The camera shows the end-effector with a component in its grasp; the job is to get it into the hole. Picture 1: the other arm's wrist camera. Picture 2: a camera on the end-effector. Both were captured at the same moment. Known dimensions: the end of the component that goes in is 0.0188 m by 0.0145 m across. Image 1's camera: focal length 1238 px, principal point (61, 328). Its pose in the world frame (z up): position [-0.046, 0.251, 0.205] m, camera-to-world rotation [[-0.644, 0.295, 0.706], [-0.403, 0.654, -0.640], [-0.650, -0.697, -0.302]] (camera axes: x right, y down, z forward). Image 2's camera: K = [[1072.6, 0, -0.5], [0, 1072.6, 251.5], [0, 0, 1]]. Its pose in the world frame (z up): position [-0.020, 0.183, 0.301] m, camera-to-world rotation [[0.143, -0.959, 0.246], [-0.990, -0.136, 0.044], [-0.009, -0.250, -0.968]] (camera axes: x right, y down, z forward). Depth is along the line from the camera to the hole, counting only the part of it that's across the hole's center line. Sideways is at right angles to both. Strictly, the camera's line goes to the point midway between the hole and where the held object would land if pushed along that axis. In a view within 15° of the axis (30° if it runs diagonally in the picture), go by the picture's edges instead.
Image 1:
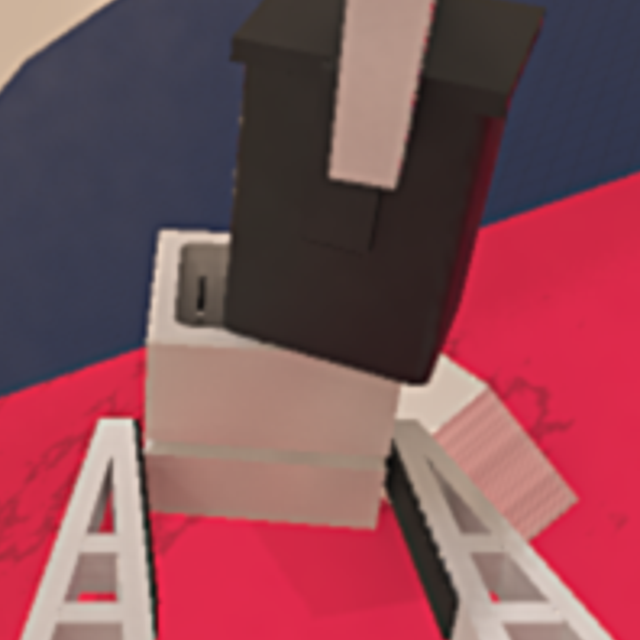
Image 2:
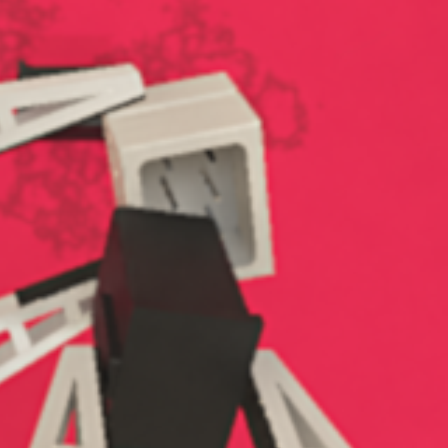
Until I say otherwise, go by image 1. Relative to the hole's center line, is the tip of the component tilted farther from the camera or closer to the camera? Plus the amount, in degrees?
farther, 2.7 degrees
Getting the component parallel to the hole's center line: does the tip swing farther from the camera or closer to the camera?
closer
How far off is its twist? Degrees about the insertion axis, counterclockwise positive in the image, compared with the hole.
-19.1
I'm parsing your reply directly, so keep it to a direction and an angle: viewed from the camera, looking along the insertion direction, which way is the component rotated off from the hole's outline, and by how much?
clockwise 19.1°
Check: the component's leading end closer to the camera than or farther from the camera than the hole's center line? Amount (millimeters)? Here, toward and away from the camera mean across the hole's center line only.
closer, 7.3 mm
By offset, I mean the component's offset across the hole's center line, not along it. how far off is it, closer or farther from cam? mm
closer, 7.3 mm
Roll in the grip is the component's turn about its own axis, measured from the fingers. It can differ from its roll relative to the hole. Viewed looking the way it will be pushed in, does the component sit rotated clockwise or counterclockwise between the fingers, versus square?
clockwise
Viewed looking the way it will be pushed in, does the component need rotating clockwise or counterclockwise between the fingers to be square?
counterclockwise
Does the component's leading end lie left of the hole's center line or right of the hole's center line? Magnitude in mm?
right, 6.5 mm
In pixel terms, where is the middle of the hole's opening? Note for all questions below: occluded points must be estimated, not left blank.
(274, 287)
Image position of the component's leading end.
(341, 314)
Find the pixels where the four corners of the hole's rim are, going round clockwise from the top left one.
(180, 241), (369, 251), (380, 339), (172, 326)
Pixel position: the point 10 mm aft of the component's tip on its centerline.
(357, 223)
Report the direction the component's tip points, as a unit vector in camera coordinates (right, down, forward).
[0.01, 0.77, 0.64]
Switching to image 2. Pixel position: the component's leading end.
(151, 270)
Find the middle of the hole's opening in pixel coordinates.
(199, 214)
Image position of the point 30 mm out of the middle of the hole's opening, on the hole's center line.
(251, 324)
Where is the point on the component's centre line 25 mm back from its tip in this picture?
(175, 372)
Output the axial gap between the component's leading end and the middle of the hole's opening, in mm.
2.8 mm
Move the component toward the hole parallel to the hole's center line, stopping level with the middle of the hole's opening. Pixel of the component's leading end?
(148, 260)
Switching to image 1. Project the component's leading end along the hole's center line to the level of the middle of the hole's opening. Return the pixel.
(338, 339)
